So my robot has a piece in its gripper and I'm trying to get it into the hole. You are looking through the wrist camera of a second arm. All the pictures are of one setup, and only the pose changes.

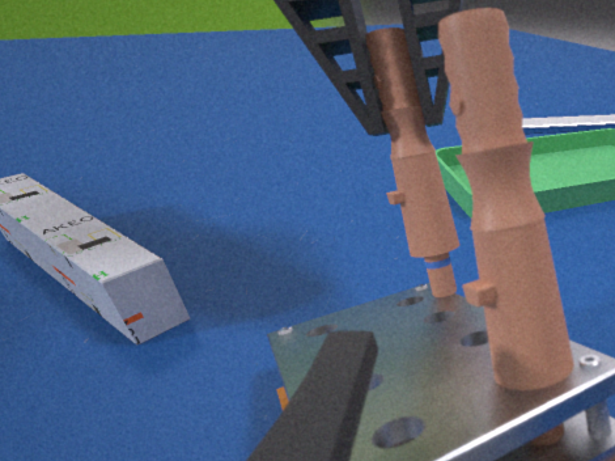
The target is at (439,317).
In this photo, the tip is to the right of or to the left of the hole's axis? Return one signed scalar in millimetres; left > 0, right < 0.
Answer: -4
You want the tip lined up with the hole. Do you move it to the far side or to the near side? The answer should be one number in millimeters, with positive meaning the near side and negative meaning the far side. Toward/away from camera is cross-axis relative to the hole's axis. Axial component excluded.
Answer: 24
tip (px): (445,292)

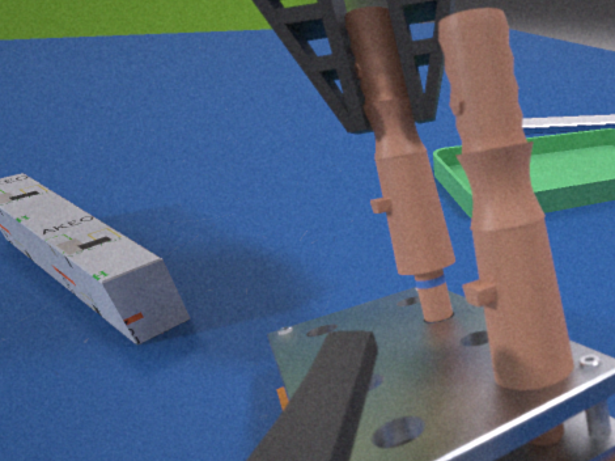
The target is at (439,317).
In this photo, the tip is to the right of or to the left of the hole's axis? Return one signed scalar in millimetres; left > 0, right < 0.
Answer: 0
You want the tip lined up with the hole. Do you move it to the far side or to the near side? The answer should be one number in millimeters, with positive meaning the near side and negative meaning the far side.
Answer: 0
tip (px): (438,316)

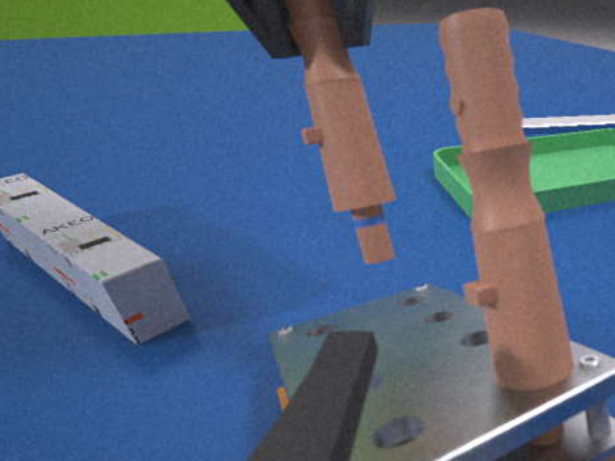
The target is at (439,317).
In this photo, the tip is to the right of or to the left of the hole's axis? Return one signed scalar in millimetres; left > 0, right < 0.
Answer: 13
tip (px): (380,259)

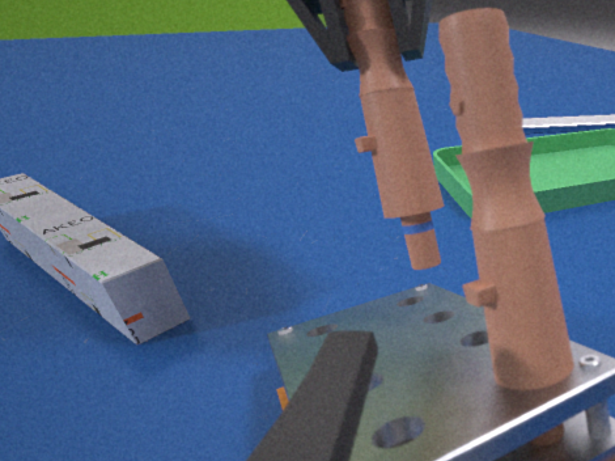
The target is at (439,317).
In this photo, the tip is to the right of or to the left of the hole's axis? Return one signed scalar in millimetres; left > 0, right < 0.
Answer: 0
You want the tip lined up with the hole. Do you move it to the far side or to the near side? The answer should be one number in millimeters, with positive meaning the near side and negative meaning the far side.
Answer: 0
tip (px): (427,265)

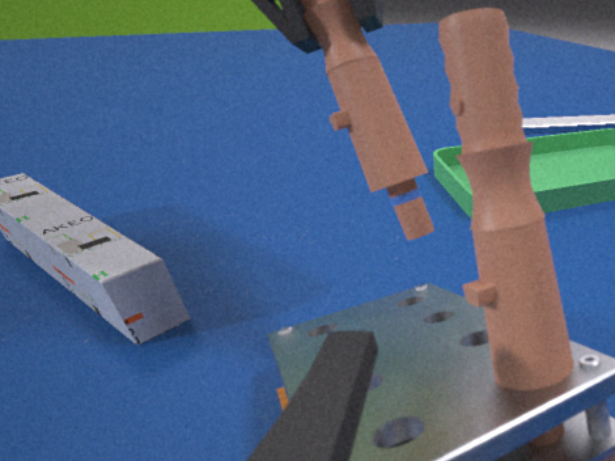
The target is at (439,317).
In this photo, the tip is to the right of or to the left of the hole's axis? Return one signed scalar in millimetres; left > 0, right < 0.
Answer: 0
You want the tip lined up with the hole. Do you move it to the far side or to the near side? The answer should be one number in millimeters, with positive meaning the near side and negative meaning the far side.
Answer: 3
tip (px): (421,235)

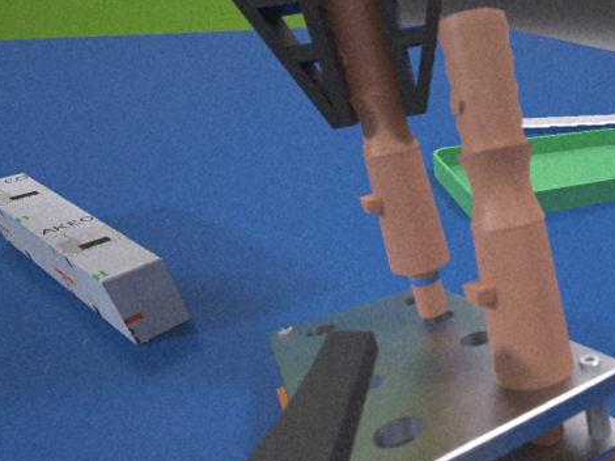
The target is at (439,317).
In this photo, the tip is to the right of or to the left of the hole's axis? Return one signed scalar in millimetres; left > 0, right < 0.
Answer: 1
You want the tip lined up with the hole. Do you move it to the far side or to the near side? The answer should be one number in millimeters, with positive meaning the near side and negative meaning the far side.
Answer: -1
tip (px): (433,311)

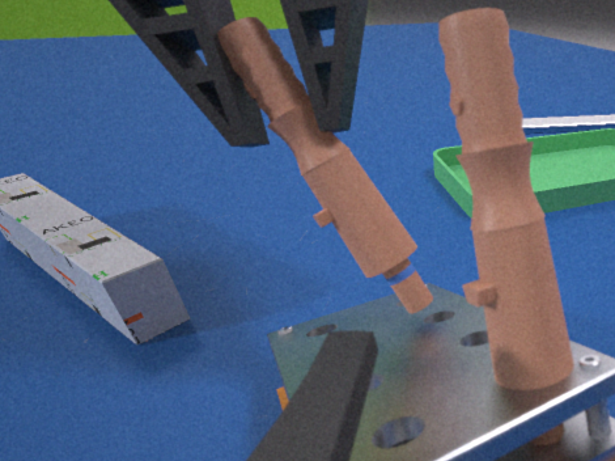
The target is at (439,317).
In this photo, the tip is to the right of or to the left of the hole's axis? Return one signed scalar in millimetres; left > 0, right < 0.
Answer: 4
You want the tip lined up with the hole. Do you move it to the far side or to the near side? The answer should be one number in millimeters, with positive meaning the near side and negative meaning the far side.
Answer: 2
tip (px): (421,305)

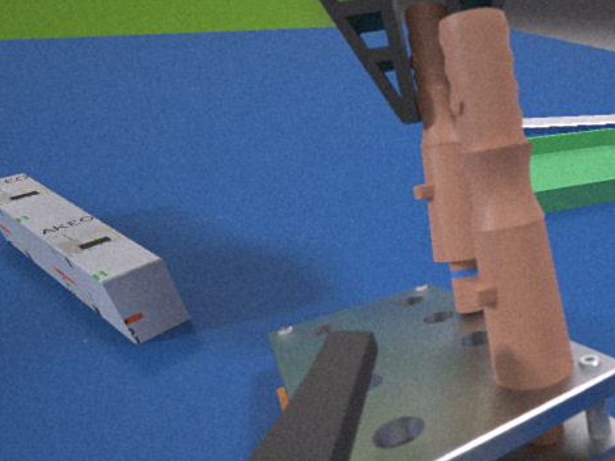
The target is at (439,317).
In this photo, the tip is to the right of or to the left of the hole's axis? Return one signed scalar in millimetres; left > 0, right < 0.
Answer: -10
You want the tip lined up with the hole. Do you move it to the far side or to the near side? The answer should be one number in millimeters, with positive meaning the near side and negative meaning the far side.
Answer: -2
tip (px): (470,309)
